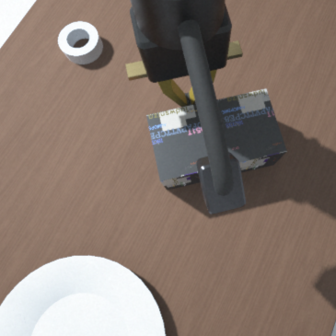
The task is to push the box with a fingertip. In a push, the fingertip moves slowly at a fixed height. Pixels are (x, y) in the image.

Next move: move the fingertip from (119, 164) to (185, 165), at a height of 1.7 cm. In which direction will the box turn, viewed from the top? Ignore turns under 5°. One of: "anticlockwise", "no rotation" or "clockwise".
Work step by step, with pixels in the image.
In the image, it goes mostly right.
The center of mass is at (214, 141).
The push's line passes below the center of mass.
Pushing right, below the center of mass, turns it counterclockwise.
Answer: anticlockwise
